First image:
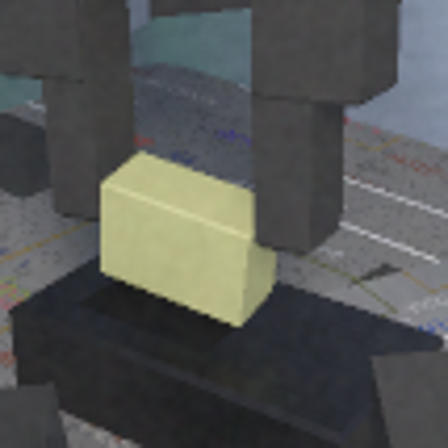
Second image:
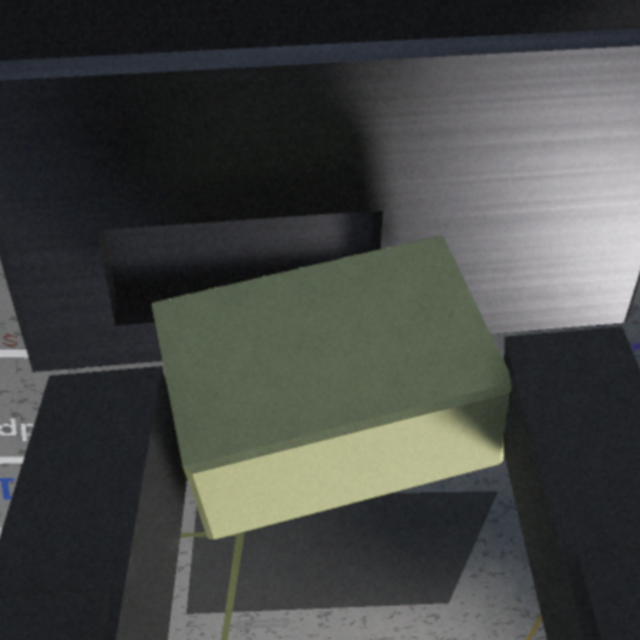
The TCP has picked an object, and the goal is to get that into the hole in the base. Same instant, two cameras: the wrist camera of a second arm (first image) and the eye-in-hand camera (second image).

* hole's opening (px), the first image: (159, 313)
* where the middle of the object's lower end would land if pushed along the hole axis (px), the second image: (295, 258)
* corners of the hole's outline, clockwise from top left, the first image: (76, 304), (119, 276), (244, 322), (203, 354)
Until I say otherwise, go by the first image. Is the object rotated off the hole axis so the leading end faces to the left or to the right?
left
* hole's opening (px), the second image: (245, 269)
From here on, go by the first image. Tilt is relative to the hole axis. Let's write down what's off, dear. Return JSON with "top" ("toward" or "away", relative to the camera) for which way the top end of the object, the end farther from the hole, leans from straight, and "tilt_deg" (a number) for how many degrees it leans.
{"top": "toward", "tilt_deg": 9}
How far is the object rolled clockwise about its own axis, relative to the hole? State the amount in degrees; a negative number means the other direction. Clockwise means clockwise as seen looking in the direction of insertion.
-6
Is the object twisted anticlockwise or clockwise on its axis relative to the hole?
anticlockwise
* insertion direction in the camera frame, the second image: [-0.13, -0.69, 0.71]
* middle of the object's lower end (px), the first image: (186, 282)
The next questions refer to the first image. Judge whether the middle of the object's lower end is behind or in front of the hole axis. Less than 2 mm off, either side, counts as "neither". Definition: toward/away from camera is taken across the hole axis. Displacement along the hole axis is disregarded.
in front
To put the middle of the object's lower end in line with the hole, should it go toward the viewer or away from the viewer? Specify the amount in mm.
3.1 mm away
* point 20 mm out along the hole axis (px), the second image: (256, 369)
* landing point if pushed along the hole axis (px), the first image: (186, 319)
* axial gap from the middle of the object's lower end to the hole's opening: 10.5 mm
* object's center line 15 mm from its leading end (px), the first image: (189, 232)
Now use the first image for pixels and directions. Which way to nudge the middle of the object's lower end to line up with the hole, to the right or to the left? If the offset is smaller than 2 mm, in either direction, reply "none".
left
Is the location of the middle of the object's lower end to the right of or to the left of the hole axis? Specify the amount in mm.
6.7 mm right
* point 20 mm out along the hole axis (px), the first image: (158, 242)
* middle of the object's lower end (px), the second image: (303, 307)
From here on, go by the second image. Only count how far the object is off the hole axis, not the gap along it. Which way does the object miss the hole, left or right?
right
